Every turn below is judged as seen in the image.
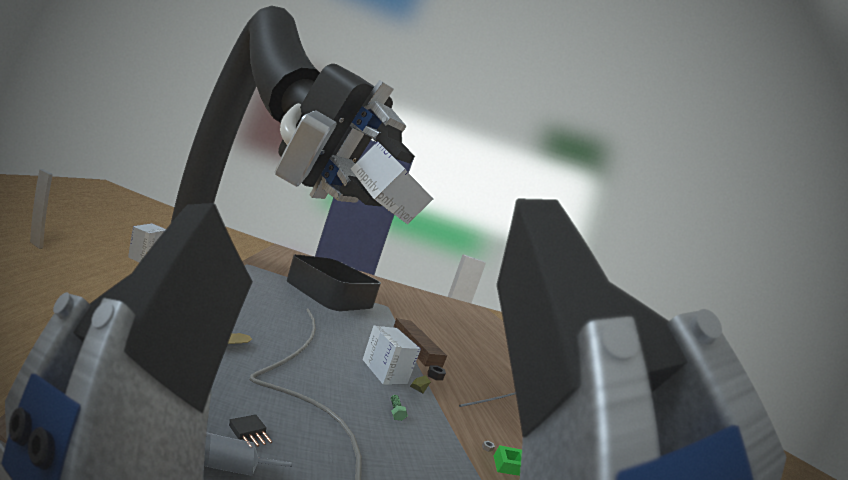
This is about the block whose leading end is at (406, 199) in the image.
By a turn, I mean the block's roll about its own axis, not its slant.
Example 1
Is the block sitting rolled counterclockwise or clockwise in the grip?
Clockwise
